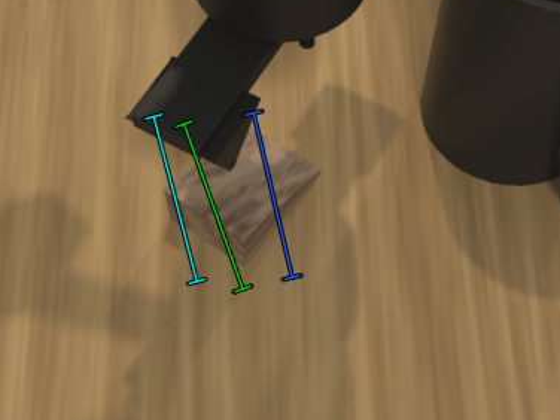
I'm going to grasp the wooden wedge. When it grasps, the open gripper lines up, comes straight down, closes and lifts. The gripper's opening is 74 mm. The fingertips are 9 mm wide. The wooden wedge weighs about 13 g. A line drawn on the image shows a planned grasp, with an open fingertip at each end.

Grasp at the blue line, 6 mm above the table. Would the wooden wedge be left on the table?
Yes
